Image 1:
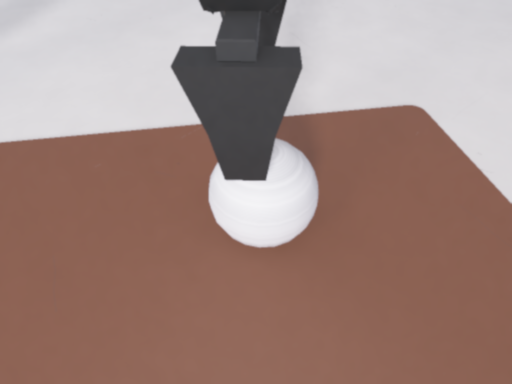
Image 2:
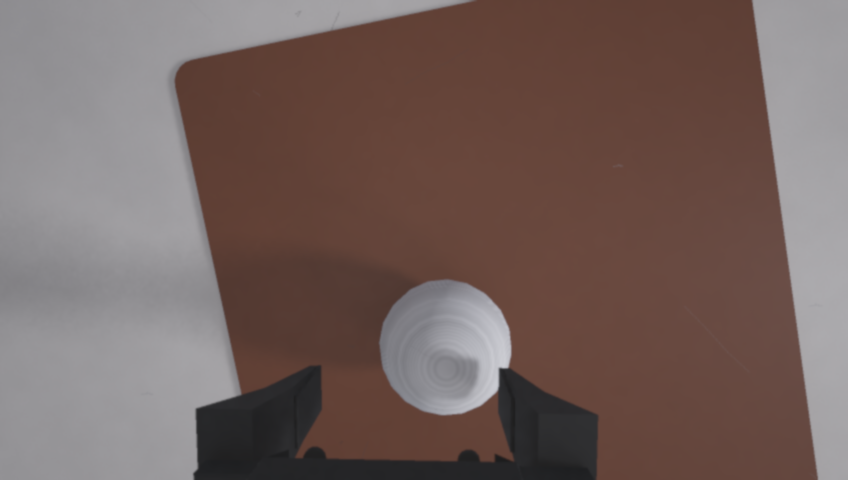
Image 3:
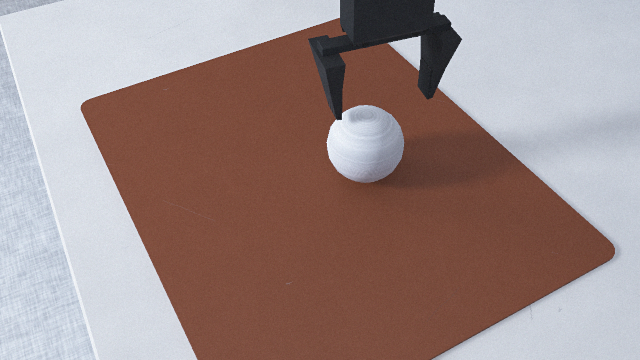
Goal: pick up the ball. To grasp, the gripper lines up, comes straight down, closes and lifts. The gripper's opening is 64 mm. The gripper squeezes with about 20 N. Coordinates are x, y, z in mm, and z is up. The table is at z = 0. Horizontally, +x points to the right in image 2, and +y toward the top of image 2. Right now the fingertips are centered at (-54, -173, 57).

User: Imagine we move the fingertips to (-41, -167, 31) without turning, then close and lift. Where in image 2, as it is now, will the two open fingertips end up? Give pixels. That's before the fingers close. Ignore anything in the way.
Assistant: (368, 347) and (520, 349)

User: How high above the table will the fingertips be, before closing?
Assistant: 31 mm

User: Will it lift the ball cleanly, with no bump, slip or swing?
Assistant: Yes

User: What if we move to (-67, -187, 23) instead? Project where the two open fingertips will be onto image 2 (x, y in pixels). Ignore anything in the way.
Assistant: (315, 384) and (457, 386)

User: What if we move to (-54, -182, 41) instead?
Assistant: (333, 392) and (492, 394)

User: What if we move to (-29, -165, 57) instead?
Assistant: (390, 366) and (568, 369)
